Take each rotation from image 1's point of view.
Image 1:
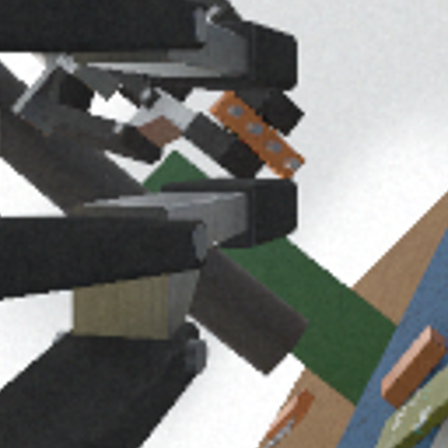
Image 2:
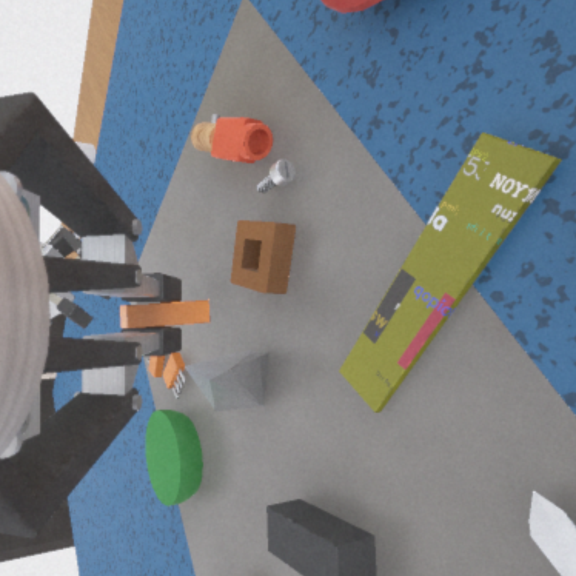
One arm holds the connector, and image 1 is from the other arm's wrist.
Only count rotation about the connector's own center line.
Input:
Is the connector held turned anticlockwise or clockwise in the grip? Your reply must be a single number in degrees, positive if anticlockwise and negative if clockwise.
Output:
-4

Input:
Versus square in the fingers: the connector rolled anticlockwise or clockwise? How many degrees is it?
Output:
Clockwise, 4°
